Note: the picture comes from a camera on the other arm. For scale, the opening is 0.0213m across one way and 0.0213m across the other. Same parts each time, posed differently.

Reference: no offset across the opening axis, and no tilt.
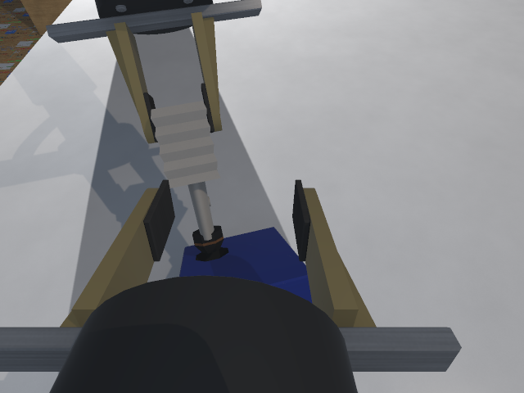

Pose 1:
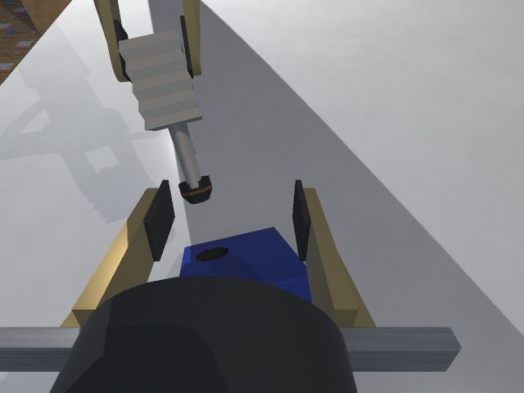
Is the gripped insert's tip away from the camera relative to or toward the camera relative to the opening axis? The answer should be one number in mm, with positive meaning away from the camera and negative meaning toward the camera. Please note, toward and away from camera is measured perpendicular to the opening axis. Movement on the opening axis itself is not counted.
-6
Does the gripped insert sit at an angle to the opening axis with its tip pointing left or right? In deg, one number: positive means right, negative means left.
4.2
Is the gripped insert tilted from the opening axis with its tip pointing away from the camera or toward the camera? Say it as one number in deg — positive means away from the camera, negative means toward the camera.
1.5

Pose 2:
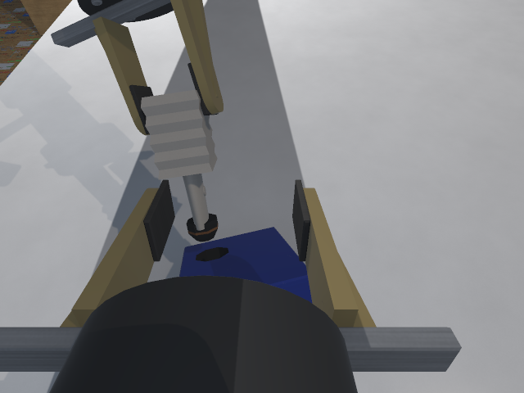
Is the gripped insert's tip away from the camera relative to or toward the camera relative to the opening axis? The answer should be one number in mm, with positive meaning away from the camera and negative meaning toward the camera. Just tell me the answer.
3
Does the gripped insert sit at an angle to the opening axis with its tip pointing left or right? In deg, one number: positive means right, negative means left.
-0.9
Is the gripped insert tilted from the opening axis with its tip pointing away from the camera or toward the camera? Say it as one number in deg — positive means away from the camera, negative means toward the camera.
6.5

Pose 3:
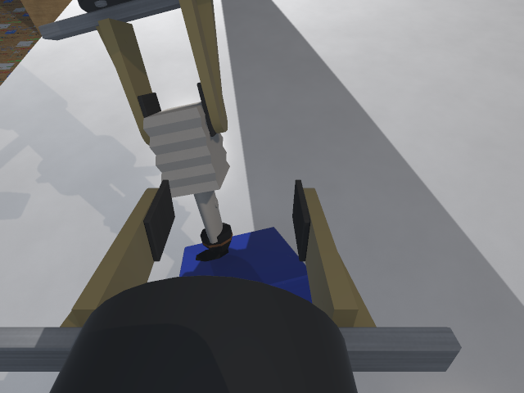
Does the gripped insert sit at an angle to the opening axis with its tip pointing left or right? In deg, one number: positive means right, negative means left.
3.4
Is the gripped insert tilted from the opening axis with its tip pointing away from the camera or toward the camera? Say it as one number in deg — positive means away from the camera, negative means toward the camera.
10.1

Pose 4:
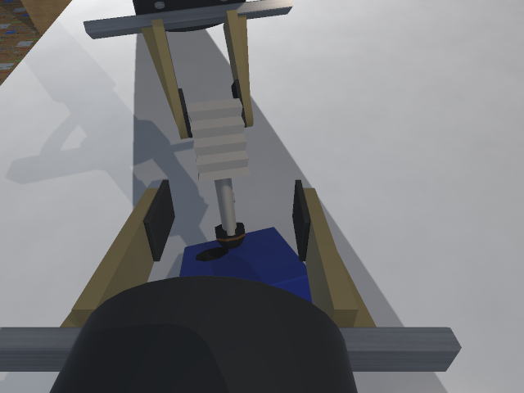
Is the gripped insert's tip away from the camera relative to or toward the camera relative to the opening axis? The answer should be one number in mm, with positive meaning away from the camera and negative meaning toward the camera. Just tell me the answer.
0
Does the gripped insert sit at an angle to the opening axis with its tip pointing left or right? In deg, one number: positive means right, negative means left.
-3.8

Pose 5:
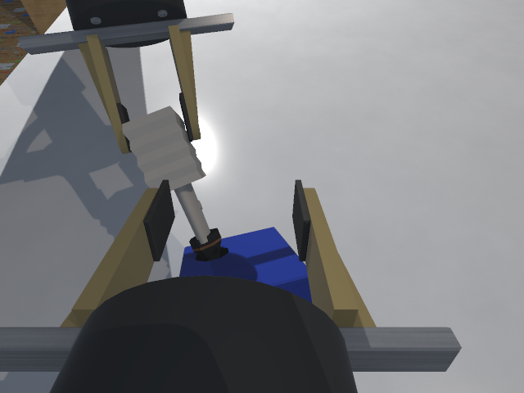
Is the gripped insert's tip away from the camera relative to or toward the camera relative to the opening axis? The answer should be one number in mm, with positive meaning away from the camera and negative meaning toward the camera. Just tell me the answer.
-3
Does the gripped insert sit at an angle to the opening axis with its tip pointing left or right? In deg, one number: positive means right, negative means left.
10.4
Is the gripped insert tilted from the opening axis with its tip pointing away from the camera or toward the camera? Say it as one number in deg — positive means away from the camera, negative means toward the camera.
-5.3

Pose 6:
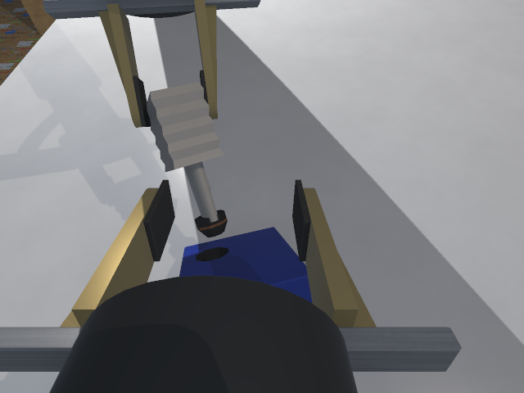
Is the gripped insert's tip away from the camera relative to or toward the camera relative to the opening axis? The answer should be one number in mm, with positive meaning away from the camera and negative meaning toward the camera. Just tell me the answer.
0
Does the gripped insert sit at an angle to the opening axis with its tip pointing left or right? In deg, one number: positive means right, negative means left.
5.5
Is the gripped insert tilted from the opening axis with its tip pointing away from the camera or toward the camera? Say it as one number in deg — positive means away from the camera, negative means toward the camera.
-3.1
